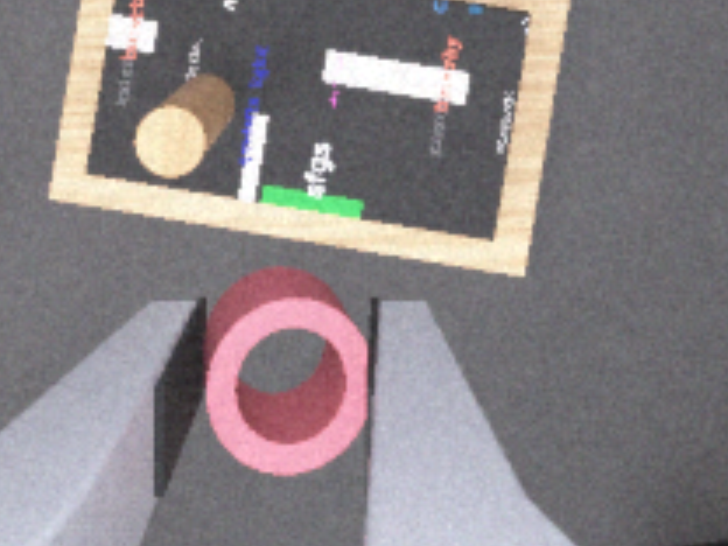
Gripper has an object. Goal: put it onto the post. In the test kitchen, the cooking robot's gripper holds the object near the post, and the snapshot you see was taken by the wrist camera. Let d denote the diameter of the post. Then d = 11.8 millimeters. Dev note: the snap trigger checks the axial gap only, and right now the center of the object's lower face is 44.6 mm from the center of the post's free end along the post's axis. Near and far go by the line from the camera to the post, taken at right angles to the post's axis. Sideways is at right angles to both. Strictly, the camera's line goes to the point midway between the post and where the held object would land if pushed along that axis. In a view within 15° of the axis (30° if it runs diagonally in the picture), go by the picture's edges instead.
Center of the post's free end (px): [170, 141]
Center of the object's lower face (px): [276, 341]
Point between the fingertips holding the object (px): [289, 341]
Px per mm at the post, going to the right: 5.9
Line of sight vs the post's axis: 17°
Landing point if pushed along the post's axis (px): [306, 233]
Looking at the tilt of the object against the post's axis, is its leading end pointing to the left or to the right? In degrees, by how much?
6° left
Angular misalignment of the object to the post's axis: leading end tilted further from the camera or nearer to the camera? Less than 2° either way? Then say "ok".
Further
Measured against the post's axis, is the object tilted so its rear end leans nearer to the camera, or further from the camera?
Nearer
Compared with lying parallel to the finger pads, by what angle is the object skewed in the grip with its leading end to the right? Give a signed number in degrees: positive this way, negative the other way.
-11
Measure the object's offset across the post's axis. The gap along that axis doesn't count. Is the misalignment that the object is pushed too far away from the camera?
Yes
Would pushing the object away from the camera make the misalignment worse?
Yes
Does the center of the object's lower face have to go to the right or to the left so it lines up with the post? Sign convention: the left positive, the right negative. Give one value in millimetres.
28
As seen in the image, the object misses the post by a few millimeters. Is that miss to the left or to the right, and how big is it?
To the right, 28 mm
